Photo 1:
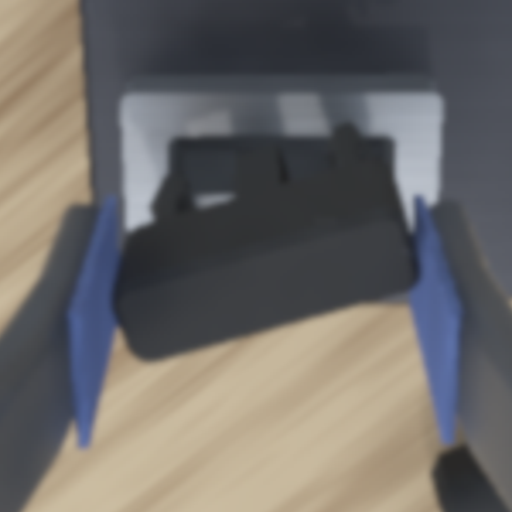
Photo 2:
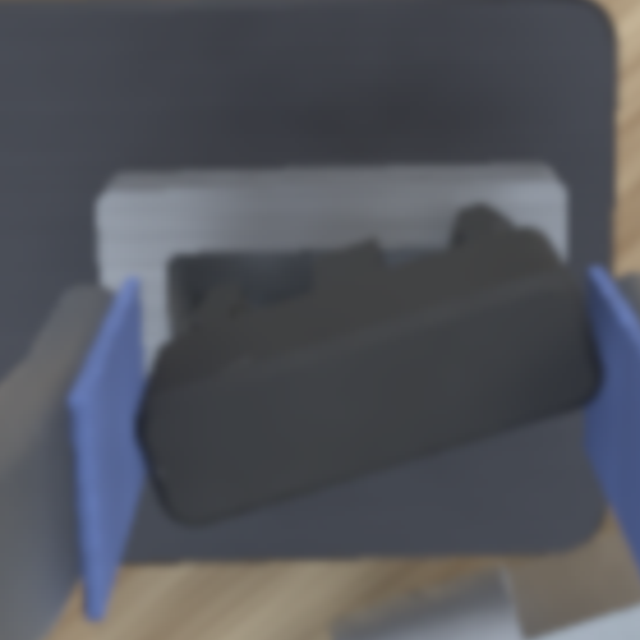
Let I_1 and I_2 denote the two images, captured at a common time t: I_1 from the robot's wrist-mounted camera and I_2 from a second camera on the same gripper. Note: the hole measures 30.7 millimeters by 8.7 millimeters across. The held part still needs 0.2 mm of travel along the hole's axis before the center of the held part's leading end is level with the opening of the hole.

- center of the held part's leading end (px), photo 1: (265, 173)
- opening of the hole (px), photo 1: (282, 165)
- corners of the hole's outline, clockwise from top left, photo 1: (166, 135), (397, 134), (395, 194), (168, 196)
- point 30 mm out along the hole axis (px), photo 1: (286, 270)
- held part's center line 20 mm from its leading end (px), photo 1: (265, 239)
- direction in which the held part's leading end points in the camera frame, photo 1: [-0.04, -0.33, 0.94]
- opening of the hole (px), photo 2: (334, 295)
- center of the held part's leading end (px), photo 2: (358, 283)
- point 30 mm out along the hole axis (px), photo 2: (337, 408)
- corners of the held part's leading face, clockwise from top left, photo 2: (206, 289), (485, 199), (510, 277), (234, 365)
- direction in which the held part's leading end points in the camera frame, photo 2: [-0.02, -0.25, 0.97]
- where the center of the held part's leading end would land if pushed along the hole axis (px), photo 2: (358, 283)
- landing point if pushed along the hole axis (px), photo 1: (265, 173)

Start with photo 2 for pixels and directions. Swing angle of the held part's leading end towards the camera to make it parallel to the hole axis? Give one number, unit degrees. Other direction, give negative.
0

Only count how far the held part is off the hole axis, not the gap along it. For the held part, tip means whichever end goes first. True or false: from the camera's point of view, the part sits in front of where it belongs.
True

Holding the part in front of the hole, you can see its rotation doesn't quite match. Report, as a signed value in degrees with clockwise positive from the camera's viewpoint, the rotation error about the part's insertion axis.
-17 degrees

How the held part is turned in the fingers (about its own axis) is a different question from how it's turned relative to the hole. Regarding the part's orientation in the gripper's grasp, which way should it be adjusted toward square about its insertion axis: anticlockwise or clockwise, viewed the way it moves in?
Clockwise

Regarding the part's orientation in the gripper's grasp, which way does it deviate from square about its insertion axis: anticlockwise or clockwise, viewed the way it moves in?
Anticlockwise

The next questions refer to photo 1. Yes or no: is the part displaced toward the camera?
No

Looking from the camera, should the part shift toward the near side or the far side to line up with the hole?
Near side
